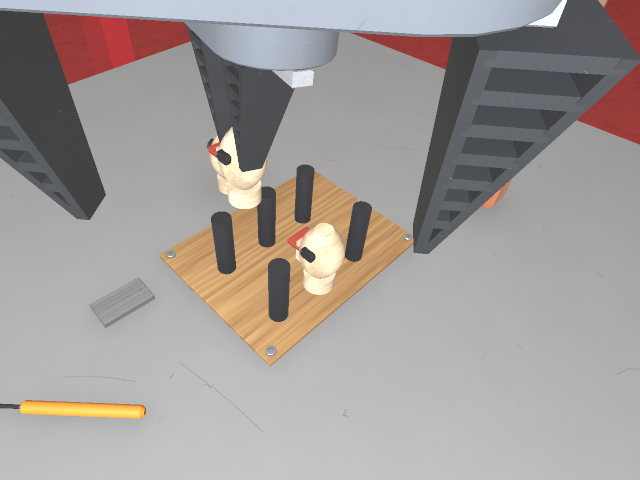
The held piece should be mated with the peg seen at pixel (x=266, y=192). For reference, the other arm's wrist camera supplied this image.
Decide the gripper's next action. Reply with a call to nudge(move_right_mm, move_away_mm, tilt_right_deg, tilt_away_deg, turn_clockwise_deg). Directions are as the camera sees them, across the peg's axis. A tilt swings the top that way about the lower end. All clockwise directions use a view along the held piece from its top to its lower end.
nudge(12.8, 5.0, 0, 0, 0)
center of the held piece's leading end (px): [245, 198]
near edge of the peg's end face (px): [266, 198]
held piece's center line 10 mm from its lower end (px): [244, 185]
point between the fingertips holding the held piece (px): [239, 154]
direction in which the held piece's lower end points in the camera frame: [-0.07, 0.69, 0.72]
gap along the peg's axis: 0.2 mm
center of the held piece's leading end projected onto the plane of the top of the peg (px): [245, 198]
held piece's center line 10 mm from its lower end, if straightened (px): [244, 185]
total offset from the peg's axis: 13.8 mm
